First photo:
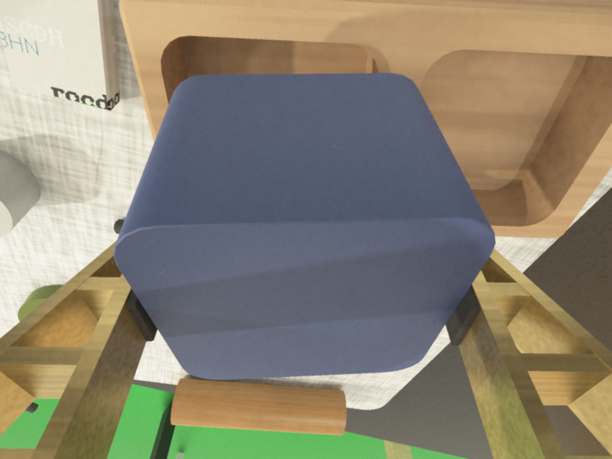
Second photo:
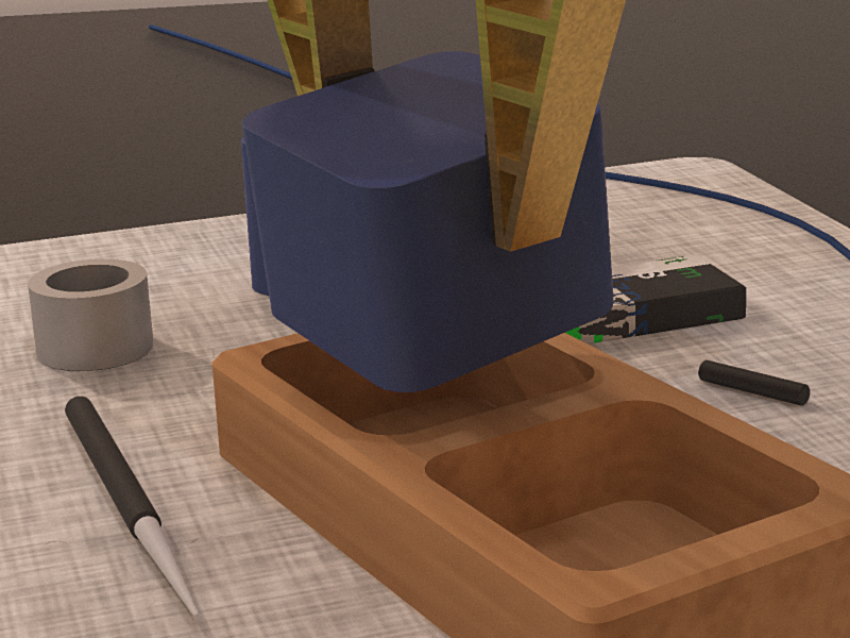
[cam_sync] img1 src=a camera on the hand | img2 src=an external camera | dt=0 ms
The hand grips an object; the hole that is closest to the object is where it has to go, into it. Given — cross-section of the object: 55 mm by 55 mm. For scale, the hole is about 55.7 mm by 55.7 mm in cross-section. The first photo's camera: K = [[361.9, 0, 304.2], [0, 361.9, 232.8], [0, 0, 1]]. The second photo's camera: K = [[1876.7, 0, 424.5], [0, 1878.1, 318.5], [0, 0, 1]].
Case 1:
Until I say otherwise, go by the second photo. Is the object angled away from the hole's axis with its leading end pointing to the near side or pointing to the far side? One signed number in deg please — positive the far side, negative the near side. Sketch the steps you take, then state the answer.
If it were straight, the object would be seen about 70° from end-on
It's seen about 63° from end-on
Its rear end leans 70 - 63 = 7° to the near side, so its leading end points to the far side
Final answer: 7
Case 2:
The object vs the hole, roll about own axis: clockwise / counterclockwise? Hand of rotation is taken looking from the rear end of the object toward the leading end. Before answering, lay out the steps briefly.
Across its leading end, its midline runs from [324, 351] to [547, 263]
Matched to the hole, that would run from [322, 350] to [550, 264]
So it's rolled about 2° counterclockwise
Final answer: counterclockwise
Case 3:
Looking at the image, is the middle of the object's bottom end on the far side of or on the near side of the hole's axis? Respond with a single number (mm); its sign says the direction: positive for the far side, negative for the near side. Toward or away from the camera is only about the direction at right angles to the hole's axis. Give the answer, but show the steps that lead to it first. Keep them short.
The second photo: leading end at [439, 306], hole at [425, 365]
The first photo: leading end at [297, 177], hole at [271, 144]
Let g be the gap along the axis, d the offset away from the second photo's camera, and s the offset to the right in the second photo
s ≈ 3.5 mm
In the second photo it looks 12.0 mm out along the axis: 0.93 g + 0.37 d = 12.0
In the first photo it looks 8.0 mm across the axis (right is positive): -0.93 d + 0.37 s = 8.0
Solving: g = 15.8 mm, d = -7.2 mm
Final answer: -7.2
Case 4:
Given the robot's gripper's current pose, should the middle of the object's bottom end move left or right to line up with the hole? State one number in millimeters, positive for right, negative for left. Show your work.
Leading end at [439, 306], hole at [425, 365]
Gap along the axis ≈ 15.8 mm
Pushed straight in, it lands at [442, 378]
Its miss has a component of 16.9 px right
Scale that way ≈ 4.81 px/mm
Offset = 16.9 / 4.81 = 3.5 mm
Final answer: -3.5
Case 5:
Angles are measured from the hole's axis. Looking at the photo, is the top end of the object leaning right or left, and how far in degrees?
Left, 4°
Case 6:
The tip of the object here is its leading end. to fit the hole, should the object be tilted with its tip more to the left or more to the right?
left
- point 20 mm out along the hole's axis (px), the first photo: [265, 182]
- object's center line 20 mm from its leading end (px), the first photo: [301, 234]
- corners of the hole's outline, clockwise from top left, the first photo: [153, 33], [384, 45], [353, 220], [191, 214]
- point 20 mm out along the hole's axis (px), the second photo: [421, 275]
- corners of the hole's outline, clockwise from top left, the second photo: [247, 356], [465, 301], [611, 376], [376, 442]
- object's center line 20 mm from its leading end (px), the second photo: [429, 216]
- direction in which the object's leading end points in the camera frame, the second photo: [0.10, 0.89, 0.45]
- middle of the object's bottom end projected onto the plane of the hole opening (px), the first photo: [299, 147]
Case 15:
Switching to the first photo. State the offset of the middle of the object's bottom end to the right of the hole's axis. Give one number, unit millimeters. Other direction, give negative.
8.1
